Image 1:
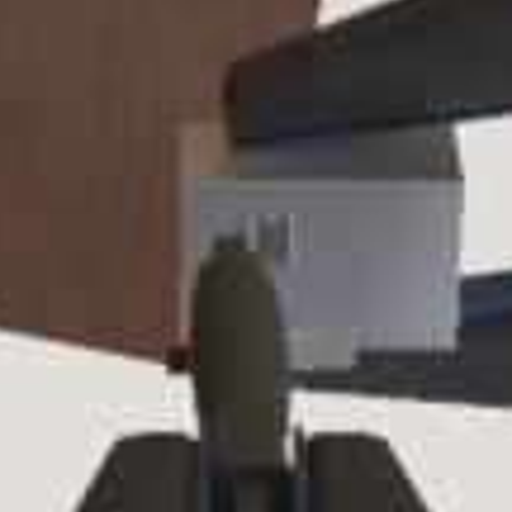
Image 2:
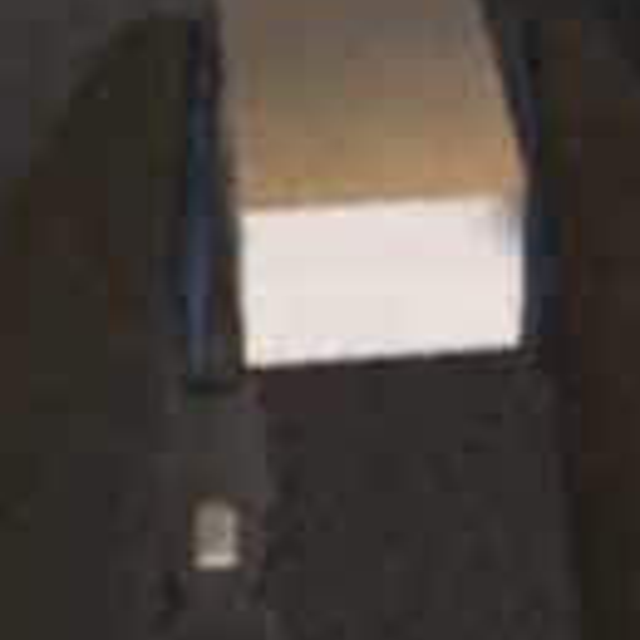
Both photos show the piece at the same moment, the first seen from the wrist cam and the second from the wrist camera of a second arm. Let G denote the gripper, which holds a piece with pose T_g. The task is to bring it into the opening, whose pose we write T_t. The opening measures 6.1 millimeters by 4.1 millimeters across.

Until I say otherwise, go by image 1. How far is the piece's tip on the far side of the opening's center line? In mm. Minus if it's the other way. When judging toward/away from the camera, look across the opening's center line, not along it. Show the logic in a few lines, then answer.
Image 1: leading end at (230, 254), opening at (270, 242)
Image 2: leading end at (207, 322), opening at (311, 178)
Let g be the gap along the axis, d the offset away from image 1's camera, and s the offset to the right in image 1
s ≈ -4.4 mm
In image 1 it looks 1.1 mm out along the axis: 0.46 g + 0.89 d + 0.02 s = 1.1
In image 2 it looks 13.4 mm out along the axis: 0.76 g - 0.05 d + 0.65 s = 13.4
Solving: g = 20.8 mm, d = -9.4 mm
Final answer: -9.4

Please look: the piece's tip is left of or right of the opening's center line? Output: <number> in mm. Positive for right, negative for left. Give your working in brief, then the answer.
Leading end at (230, 254), opening at (270, 242)
Gap along the axis ≈ 20.8 mm
Pushed straight in, it lands at (230, 167)
Its miss has a component of 38.9 px left
Scale that way ≈ 8.88 px/mm
Offset = 38.9 / 8.88 = 4.4 mm
Final answer: -4.4

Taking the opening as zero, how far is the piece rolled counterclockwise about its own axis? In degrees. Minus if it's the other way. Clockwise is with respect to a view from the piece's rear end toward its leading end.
3

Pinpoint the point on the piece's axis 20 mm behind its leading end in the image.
(238, 351)

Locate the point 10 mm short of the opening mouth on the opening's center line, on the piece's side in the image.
(272, 284)

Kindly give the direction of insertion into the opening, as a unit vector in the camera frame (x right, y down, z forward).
[-0.02, -0.58, 0.81]

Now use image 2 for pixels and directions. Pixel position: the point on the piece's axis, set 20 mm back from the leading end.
(213, 473)

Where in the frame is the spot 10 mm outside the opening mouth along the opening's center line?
(311, 263)

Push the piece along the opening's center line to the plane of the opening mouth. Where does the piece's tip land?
(200, 151)
